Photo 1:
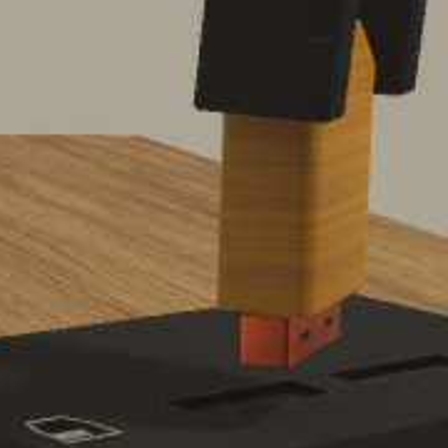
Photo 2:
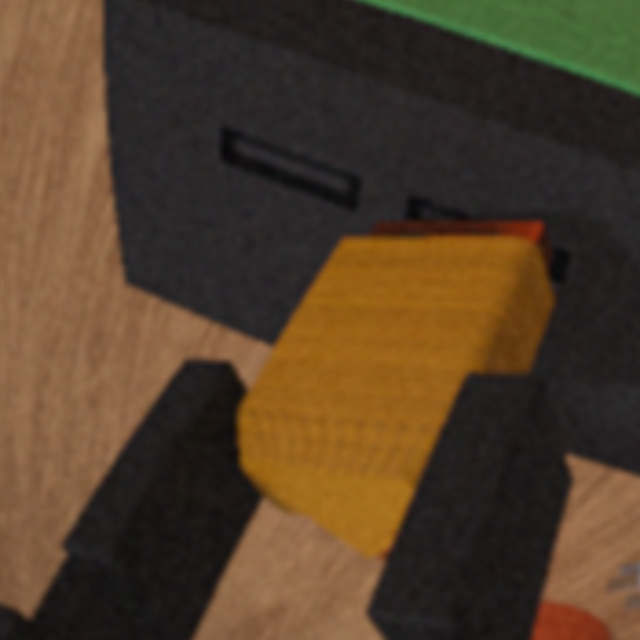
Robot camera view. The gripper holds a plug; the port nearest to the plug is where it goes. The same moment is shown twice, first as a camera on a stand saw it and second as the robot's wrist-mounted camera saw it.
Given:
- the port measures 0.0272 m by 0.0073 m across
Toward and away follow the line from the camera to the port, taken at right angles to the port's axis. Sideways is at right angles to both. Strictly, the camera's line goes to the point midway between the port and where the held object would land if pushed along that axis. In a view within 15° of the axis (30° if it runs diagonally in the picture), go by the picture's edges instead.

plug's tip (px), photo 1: (290, 350)
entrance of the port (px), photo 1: (247, 397)
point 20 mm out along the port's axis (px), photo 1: (264, 255)
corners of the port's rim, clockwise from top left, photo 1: (159, 402), (290, 380), (332, 392), (201, 415)
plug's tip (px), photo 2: (461, 239)
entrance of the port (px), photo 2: (484, 240)
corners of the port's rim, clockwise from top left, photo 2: (406, 191), (573, 250), (563, 287), (401, 229)
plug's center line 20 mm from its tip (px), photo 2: (409, 341)
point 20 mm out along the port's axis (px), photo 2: (437, 324)
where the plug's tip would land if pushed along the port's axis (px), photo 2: (479, 211)
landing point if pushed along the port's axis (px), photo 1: (283, 404)

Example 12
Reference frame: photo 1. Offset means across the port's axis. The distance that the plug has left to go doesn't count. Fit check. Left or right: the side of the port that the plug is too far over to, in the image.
Right

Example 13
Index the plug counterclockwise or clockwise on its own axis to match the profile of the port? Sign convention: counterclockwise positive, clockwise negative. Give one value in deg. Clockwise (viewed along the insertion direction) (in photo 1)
-23.6

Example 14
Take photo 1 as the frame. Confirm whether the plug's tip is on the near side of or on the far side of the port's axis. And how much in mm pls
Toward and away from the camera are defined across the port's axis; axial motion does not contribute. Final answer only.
2 mm to the near side

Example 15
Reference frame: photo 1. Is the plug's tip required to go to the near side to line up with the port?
no

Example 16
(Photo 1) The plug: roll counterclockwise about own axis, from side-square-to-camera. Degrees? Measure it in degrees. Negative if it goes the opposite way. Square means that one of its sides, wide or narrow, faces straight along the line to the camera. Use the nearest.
-14.5

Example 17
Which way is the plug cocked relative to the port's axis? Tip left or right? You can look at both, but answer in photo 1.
right

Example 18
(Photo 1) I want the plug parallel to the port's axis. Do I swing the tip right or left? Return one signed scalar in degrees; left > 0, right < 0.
+4.5

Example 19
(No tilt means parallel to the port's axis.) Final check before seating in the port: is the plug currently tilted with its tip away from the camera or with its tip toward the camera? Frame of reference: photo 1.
It is tilted with its tip 2.3° toward the camera.

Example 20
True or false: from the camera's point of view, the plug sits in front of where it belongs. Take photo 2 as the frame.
True
